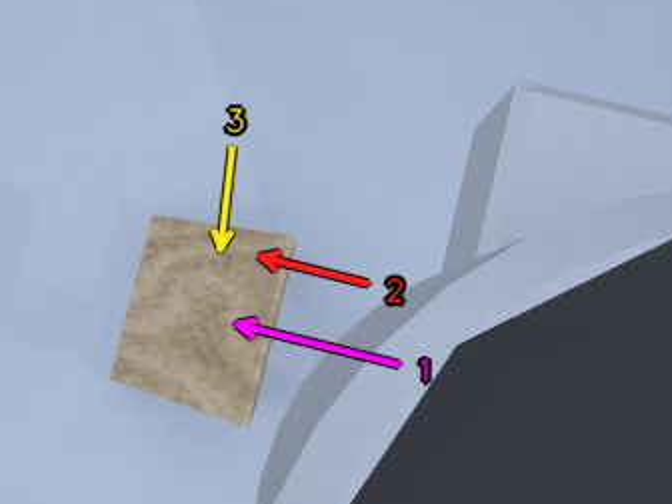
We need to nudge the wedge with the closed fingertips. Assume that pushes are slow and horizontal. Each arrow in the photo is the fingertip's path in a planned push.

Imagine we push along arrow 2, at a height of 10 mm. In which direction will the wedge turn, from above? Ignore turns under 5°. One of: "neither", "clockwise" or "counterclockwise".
counterclockwise
